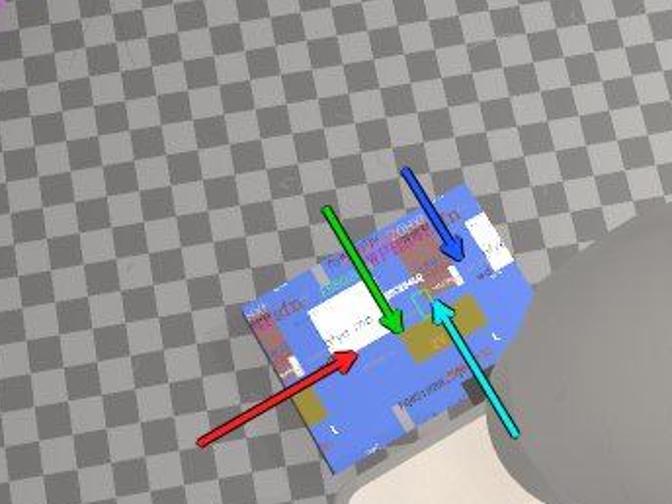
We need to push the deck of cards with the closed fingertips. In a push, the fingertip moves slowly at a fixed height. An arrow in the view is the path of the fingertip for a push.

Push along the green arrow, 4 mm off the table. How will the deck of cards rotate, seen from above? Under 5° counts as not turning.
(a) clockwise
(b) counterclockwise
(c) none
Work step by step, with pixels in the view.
The push goes from [326, 209] to [398, 329].
In the view, it goes mostly down.
The center of mass is at [399, 327].
The push's line passes through the center of mass.
Pushing down, through the center of mass, slides it with almost no turn.
Answer: c
